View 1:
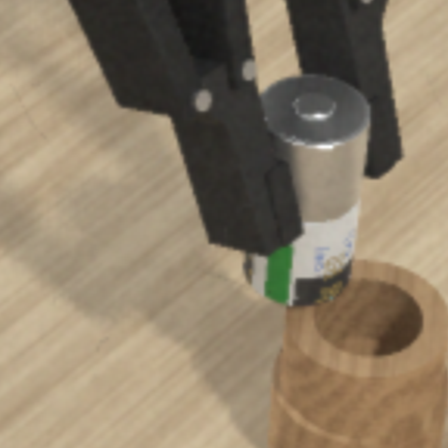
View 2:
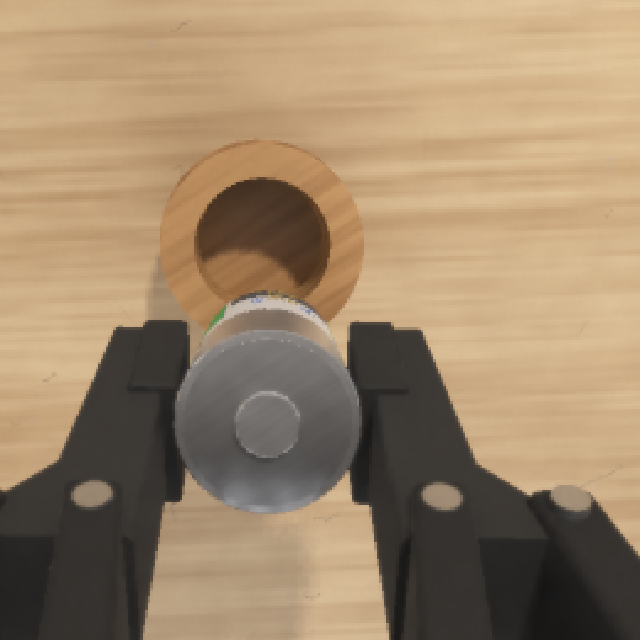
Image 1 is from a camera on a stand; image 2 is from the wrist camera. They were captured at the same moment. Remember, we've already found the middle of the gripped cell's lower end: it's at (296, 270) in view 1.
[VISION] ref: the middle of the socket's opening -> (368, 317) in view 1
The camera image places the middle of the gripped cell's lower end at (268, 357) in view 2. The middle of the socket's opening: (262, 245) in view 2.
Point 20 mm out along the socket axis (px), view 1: (375, 256)
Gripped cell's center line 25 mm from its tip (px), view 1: (305, 192)
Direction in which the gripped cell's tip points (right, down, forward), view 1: [-0.09, 0.71, 0.70]
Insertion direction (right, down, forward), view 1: [-0.07, 0.69, 0.72]
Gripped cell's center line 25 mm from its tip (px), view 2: (268, 384)
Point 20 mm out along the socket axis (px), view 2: (265, 252)
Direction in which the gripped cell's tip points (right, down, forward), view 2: [0.00, -0.06, 1.00]
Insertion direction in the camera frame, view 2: [-0.03, -0.06, 1.00]
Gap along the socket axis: 2.2 mm
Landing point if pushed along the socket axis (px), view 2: (267, 355)
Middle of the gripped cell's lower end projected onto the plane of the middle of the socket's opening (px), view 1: (296, 276)

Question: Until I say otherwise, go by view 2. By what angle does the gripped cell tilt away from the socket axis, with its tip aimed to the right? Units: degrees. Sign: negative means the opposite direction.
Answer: 2

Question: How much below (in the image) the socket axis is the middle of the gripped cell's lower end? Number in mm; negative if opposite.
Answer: 21.4

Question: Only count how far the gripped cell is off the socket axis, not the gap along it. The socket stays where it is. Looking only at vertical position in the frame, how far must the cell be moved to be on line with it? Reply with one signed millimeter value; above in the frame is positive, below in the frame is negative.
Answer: +21.4 mm
